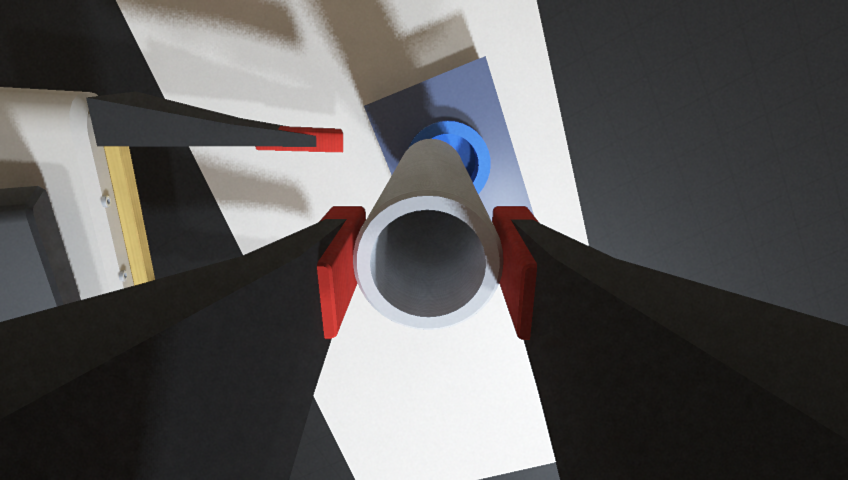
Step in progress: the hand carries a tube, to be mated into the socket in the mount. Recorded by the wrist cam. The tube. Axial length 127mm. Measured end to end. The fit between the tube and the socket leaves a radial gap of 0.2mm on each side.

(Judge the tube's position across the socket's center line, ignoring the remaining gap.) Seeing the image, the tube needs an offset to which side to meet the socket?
The right

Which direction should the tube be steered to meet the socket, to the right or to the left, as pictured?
It should be steered to the right.

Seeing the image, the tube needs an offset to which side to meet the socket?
The right

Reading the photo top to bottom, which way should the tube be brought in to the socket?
Toward the top
